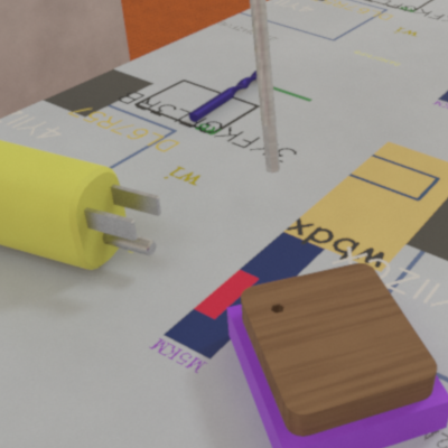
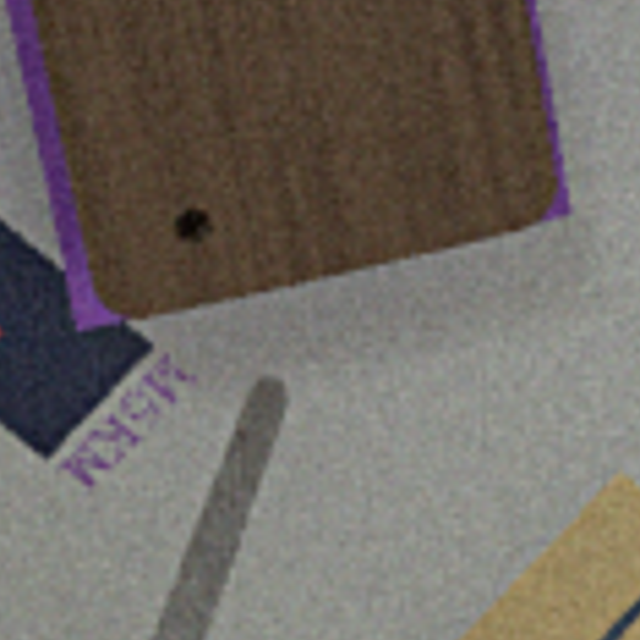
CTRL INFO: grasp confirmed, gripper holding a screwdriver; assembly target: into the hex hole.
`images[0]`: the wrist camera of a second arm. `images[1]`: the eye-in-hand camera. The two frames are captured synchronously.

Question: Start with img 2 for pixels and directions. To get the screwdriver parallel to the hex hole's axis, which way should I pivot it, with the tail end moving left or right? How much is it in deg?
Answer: 15 degrees right

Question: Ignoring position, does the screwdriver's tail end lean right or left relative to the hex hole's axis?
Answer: Left

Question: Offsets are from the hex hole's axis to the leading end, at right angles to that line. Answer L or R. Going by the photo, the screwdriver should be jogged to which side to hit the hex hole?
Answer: L

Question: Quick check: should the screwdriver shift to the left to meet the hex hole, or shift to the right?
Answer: It should shift to the left.

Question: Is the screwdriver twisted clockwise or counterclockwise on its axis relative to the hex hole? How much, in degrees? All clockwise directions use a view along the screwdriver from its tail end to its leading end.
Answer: Hard to tell from this view: somewhere between 22 degrees clockwise and 7 degrees counterclockwise. A closer look or another angle would help.

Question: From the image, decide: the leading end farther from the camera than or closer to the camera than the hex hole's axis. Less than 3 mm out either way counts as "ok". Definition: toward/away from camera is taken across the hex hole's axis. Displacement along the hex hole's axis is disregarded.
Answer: ok

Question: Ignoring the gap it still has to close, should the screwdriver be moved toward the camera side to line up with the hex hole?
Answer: Yes
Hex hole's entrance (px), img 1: (277,308)
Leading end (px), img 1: (273,170)
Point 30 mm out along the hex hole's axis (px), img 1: (275,211)
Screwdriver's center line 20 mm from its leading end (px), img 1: (264,74)
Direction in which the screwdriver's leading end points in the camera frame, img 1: [0.03, 0.90, 0.43]
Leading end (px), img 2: (269,393)
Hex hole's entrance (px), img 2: (193,226)
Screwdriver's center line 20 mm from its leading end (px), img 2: (226,511)
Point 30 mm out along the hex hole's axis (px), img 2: (226,334)
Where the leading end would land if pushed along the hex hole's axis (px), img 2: (215,232)
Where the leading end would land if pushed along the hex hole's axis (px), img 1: (275,313)
